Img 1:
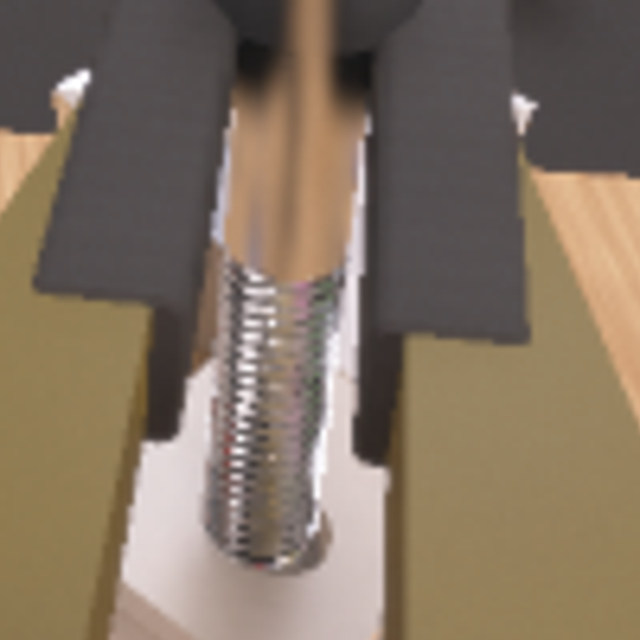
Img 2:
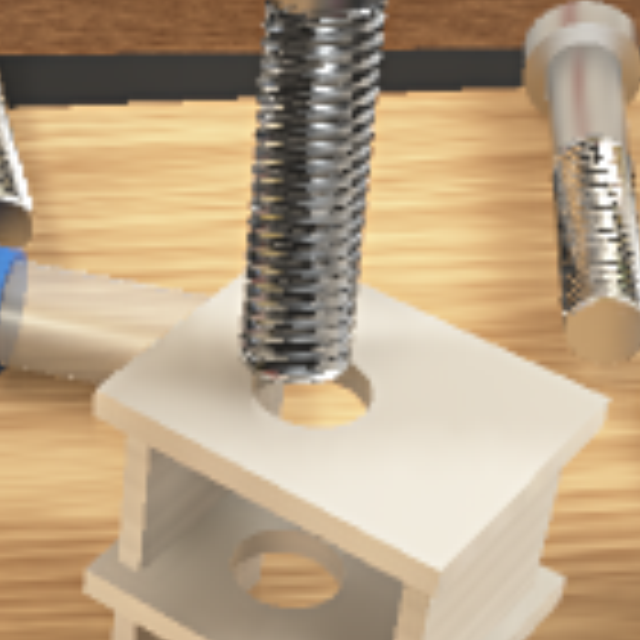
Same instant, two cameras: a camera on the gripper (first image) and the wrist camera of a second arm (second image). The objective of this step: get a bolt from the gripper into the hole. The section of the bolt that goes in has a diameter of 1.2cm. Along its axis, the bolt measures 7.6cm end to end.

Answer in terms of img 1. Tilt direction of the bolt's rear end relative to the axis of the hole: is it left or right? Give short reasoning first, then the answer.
Leading end at (257, 525)
50 mm back along its center line: (295, 151)
If it were straight, that would be at (386, 155)
The difference has a component of 86.4 px left
At about 11.24 px/mm, that's 86.4 / 11.24 = 7.7 mm
Its rear end leans asin(7.7 / 50) = 9° that way, so its leading end points right
Final answer: Left

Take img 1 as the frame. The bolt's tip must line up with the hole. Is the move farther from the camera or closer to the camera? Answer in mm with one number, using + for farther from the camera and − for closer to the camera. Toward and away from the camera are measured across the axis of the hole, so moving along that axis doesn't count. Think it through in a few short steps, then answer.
Img 1: leading end at (257, 525), hole at (274, 526)
Img 2: leading end at (294, 359), hole at (312, 388)
Let g be the gap along the axis, d the offset away from img 1's camera, and s the offset to the right in img 1
s ≈ -1.7 mm
In img 1 it looks -0.6 mm out along the axis: 0.67 g + 0.74 d = -0.6
In img 2 it looks -2.3 mm across the axis (right is positive): 0.99 d - 0.16 s = -2.3
Solving: g = 2.0 mm, d = -2.6 mm
Final answer: 2.6

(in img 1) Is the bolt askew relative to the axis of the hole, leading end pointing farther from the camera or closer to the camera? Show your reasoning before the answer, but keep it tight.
If it were straight, the bolt would be seen about 42° from end-on
It's seen about 39° from end-on
Its rear end leans 42 - 39 = 3° closer to the camera, so its leading end points farther from the camera
Final answer: Farther
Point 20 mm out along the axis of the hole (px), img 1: (321, 393)
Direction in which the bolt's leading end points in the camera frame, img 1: [-0.07, 0.85, 0.53]
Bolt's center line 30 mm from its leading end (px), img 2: (317, 91)
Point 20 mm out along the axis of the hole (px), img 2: (333, 231)
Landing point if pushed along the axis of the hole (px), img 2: (292, 373)
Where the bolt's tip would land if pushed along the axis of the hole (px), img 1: (253, 537)
